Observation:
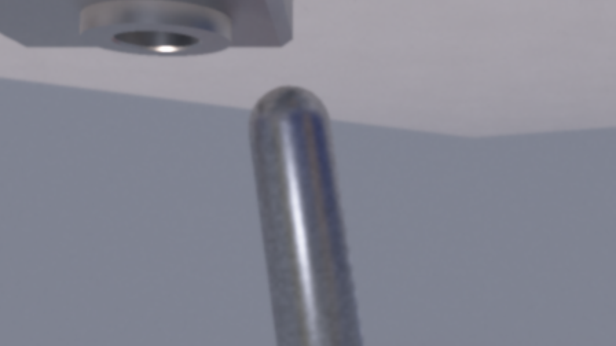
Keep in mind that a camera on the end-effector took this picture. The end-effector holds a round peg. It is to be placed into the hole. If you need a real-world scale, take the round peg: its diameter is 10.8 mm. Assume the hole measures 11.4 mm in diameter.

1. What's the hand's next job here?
Tilt the round peg's tail end 8 deg left, pivoting on its tip. Move the round peg 17 mm left and 6 mm to the far side. Then slide it straight in.
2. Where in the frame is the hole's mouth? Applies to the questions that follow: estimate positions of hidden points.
(157, 41)
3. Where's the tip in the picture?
(284, 87)
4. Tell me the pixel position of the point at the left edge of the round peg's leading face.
(275, 88)
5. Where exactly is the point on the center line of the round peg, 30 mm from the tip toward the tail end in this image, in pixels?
(317, 321)
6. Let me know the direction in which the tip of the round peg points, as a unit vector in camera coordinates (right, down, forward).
[-0.15, -0.98, 0.15]
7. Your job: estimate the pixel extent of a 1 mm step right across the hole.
7.5
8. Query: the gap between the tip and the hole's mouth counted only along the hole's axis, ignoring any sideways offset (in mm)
7 mm
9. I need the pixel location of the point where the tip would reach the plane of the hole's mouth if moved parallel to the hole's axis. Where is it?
(284, 36)
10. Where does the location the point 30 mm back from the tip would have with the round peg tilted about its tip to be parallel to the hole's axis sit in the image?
(281, 324)
